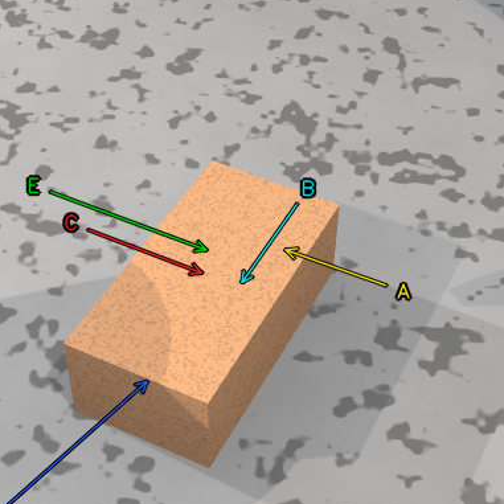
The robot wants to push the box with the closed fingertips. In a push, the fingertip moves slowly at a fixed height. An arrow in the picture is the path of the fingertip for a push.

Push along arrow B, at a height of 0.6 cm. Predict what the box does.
It slides along with almost no turn.
